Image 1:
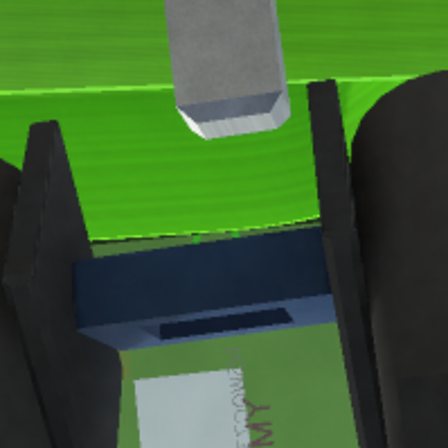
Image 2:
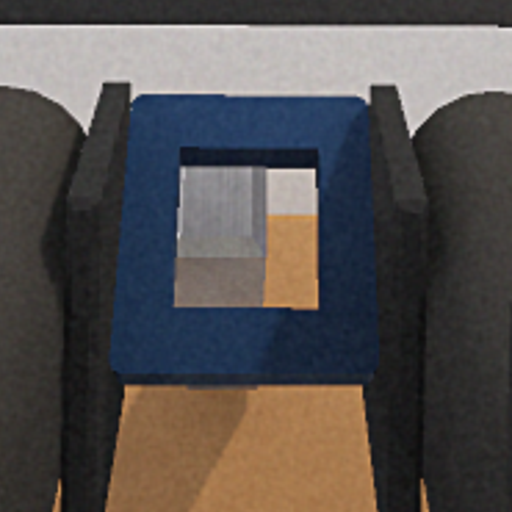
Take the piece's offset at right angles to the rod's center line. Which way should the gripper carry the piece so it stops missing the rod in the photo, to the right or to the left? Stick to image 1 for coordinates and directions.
It should carry it to the right.
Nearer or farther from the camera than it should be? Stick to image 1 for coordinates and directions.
nearer
